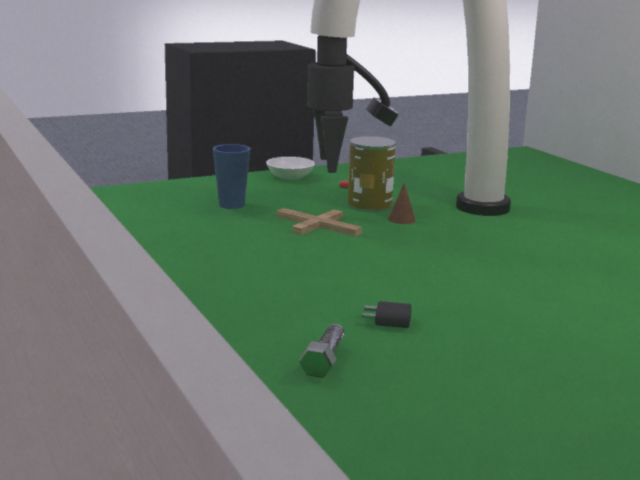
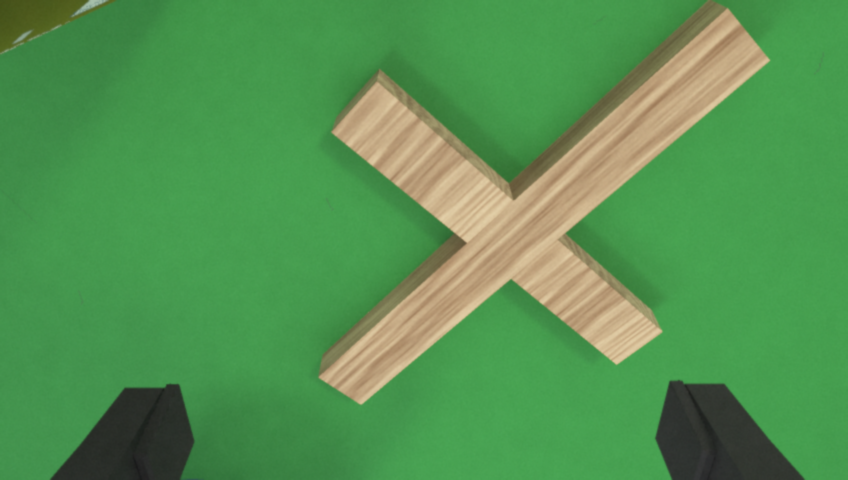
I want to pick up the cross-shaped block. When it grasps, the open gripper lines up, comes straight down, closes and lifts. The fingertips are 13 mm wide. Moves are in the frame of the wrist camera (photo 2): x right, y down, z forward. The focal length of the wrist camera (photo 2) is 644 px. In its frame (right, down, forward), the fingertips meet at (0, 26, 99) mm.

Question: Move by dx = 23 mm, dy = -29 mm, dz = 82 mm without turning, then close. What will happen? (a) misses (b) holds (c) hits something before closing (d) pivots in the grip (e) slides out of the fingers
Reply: b

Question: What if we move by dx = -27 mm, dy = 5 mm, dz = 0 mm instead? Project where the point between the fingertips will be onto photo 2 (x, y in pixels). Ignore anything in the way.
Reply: (248, 441)

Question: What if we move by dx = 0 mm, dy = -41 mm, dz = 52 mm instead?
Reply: (424, 177)

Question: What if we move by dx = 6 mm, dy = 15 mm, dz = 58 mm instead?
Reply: (447, 410)
